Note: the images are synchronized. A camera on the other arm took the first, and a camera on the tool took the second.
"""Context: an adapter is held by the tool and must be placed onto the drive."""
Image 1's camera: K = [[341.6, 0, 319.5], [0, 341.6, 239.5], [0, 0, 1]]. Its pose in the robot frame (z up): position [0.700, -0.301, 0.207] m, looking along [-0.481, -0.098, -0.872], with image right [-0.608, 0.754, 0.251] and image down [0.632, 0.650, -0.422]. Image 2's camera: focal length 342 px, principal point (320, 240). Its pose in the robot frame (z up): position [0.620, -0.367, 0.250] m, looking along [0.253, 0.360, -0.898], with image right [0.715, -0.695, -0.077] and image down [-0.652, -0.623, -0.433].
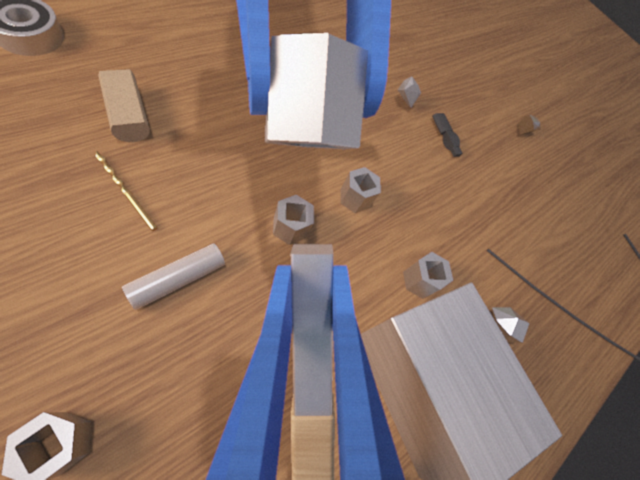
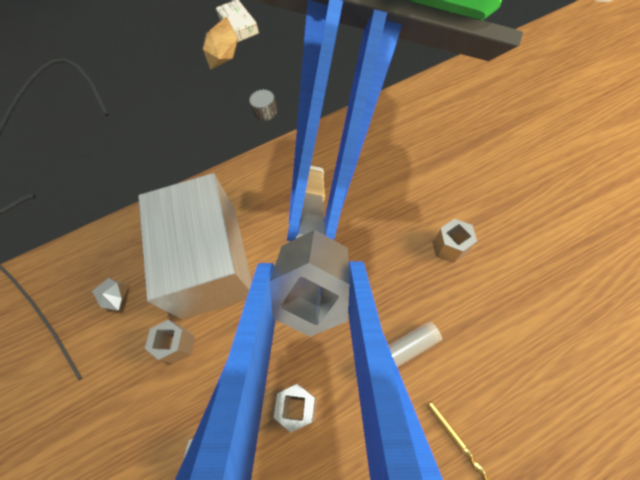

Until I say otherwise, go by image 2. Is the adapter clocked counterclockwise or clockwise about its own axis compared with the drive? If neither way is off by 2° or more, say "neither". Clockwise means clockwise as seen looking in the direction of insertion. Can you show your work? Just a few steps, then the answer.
Across its leading end, its midline runs from (283, 246) to (344, 279)
Matched to the drive, that would run from (280, 255) to (348, 270)
So it's rolled about 18° clockwise
=> clockwise
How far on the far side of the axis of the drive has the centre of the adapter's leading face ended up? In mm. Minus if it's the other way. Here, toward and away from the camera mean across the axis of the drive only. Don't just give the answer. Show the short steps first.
Image 2: leading end at (314, 263), drive at (309, 248)
Image 1: leading end at (310, 145), drive at (312, 249)
Let g be the gap along the axis, d the offset away from image 2's camera, and s the offset to the right in image 2
s ≈ 2.2 mm
In image 2 it looks 5.0 mm out along the axis: 0.48 g + 0.88 d - 0.01 s = 5.0
In image 1 it looks 27.1 mm out along the axis: 0.97 g + 0.24 d - 0.04 s = 27.1
Solving: g = 30.8 mm, d = -11.1 mm
=> -11.1
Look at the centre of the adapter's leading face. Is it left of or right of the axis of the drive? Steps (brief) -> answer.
Leading end at (314, 263), drive at (309, 248)
Gap along the axis ≈ 30.7 mm
Pushed straight on, it lands at (314, 226)
Its miss has a component of 5.1 px right
Scale that way ≈ 2.29 px/mm
Offset = 5.1 / 2.29 = 2.2 mm
=> right
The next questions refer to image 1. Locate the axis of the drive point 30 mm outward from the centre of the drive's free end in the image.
(311, 149)
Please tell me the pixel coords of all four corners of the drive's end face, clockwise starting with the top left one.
(293, 244), (332, 244), (333, 254), (290, 254)
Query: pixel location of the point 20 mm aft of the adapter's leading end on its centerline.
(315, 62)
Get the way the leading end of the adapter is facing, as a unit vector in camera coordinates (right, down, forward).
[-0.07, 0.97, 0.22]
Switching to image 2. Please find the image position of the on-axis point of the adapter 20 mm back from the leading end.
(310, 297)
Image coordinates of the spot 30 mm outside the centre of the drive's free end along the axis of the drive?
(307, 288)
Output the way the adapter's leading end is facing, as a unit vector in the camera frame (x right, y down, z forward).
[0.05, -0.44, 0.90]
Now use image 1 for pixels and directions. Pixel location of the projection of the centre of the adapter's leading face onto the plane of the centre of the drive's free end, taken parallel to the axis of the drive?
(311, 258)
